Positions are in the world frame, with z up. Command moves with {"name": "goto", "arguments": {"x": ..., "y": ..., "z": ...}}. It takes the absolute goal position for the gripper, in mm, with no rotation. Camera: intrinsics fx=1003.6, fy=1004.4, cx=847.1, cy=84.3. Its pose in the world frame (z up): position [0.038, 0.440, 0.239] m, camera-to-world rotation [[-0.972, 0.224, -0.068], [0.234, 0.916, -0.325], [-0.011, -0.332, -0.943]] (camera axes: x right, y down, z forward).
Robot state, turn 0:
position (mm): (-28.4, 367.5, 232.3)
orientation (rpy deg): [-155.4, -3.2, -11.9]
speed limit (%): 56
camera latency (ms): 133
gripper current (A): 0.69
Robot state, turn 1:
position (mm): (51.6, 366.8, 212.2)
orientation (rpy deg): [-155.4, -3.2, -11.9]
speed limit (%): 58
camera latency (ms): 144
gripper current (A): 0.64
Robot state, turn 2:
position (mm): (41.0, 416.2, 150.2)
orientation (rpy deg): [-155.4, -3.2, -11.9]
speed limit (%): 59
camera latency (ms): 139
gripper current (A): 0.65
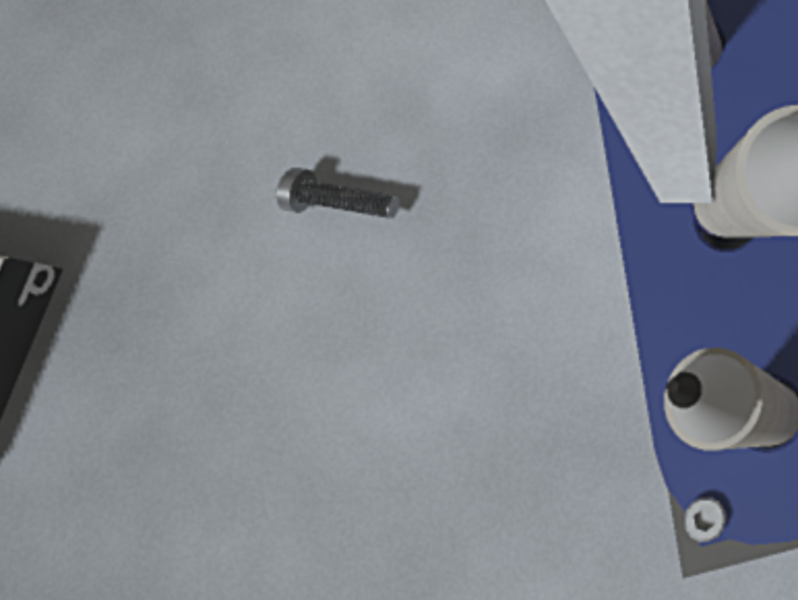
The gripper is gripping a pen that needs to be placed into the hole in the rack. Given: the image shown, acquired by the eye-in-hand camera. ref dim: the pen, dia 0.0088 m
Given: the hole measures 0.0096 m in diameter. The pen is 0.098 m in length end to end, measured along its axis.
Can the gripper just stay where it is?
{"name": "goto", "arguments": {"x": 41.0, "y": 416.2, "z": 150.2}}

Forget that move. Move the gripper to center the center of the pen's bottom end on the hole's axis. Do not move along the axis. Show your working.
Now at (41.0, 416.2, 150.2)
Move by (0.4, -0.7, 0.0)
x: 41.0 + 0.4 = 41.4
y: 416.2 - 0.7 = 415.5
z: 150.2 + 0.0 = 150.2
Final answer: {"name": "goto", "arguments": {"x": 41.4, "y": 415.5, "z": 150.2}}

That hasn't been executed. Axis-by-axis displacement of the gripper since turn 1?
(-10.6, 49.4, -62.0)
